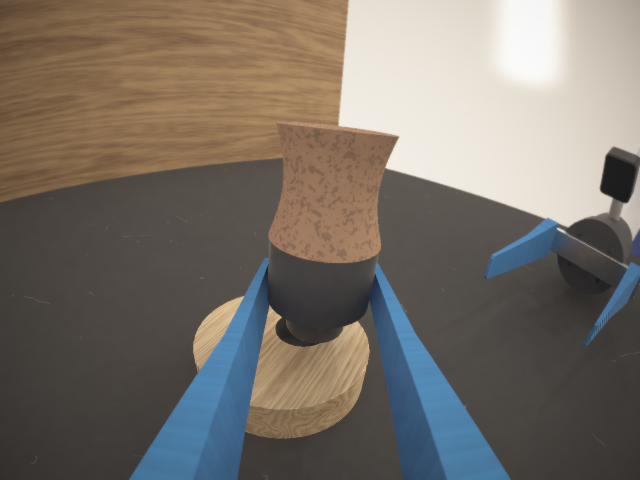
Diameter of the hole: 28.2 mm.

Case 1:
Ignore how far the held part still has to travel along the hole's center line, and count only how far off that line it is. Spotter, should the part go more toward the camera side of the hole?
No
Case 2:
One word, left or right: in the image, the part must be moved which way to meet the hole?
left
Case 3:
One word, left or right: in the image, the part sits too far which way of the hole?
right
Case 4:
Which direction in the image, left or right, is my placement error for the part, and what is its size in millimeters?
Right, 6.1 mm
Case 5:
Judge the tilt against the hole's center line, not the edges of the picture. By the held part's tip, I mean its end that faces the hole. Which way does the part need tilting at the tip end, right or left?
Right
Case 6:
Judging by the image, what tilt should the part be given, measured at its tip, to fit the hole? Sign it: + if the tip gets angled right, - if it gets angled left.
2°
